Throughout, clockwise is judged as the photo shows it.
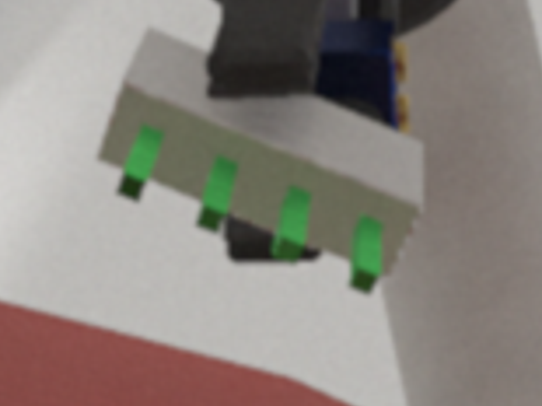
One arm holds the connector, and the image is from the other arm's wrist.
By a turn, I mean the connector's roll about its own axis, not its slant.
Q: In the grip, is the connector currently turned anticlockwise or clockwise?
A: clockwise
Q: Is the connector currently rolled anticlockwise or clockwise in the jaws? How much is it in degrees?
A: clockwise, 25.8°
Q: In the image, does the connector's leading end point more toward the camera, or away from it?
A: toward
